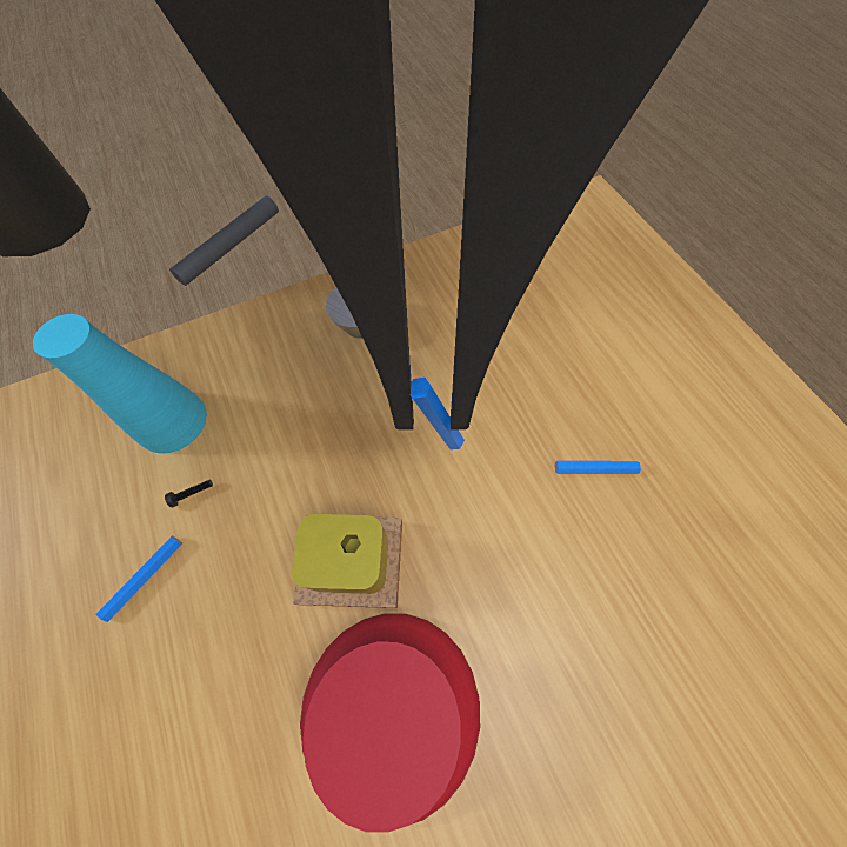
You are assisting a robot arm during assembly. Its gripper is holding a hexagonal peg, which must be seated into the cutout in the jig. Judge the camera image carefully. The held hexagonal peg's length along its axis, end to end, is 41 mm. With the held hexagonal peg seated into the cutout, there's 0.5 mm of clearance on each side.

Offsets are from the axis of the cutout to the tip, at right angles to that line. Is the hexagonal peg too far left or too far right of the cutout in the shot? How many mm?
Right, 40.5 mm
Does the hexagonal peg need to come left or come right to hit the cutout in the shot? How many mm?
Left, 40.5 mm
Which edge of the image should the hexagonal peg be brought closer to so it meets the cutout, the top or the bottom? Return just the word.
bottom
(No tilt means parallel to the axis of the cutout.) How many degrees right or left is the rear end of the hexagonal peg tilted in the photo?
17° left.
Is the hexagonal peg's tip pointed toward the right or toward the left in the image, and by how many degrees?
Toward the right, 17°
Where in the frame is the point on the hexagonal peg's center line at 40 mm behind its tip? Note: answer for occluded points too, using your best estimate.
[420, 389]
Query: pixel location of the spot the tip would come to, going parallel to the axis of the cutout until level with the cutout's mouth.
[451, 472]
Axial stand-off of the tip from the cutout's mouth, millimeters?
Can't tell exactly when looking along the axis: probably 25 to 44 mm. A look from the side would settle it.
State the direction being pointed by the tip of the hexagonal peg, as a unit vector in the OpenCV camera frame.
[0.28, 0.40, 0.87]
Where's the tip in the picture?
[455, 441]
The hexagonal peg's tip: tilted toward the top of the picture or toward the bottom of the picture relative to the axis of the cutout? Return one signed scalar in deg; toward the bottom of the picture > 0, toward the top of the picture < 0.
-1
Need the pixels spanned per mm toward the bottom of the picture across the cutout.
2.6
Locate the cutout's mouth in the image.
[350, 543]
